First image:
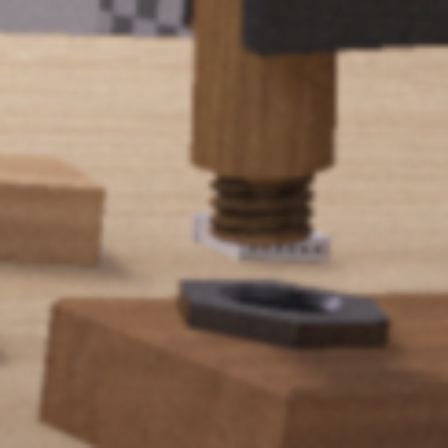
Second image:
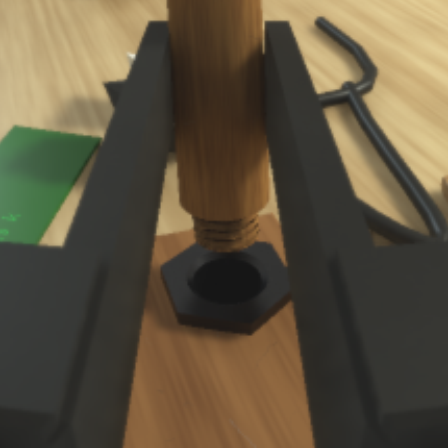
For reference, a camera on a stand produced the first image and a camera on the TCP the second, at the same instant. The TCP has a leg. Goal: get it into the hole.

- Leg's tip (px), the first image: (260, 235)
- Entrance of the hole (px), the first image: (283, 299)
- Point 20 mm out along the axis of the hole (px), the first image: (300, 165)
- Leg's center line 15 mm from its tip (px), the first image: (263, 134)
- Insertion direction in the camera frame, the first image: [-0.09, 0.97, 0.21]
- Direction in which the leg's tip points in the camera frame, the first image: [0.02, 0.96, 0.28]
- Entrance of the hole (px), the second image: (227, 276)
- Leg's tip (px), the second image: (226, 235)
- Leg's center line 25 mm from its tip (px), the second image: (221, 144)
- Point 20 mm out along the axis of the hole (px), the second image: (227, 214)
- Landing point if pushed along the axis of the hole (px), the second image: (226, 263)
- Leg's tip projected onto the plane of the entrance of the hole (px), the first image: (252, 297)

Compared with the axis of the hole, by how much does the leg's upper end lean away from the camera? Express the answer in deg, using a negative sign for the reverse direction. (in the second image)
7

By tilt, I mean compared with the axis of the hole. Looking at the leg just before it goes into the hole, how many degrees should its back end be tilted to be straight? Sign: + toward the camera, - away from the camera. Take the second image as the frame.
+7°

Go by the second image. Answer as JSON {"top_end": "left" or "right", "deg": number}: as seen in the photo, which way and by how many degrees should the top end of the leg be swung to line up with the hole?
{"top_end": "right", "deg": 3}

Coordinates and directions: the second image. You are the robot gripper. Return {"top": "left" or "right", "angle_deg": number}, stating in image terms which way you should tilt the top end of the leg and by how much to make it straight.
{"top": "right", "angle_deg": 3}

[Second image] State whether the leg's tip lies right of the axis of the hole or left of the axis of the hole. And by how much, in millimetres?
Left, 0.3 mm

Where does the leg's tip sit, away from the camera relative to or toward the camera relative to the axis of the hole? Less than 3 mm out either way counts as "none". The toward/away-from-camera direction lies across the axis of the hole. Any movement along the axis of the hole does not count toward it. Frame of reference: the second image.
Away

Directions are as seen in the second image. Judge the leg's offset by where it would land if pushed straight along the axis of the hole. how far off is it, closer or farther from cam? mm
farther, 4.8 mm

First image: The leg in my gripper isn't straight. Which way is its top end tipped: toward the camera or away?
Toward the camera.
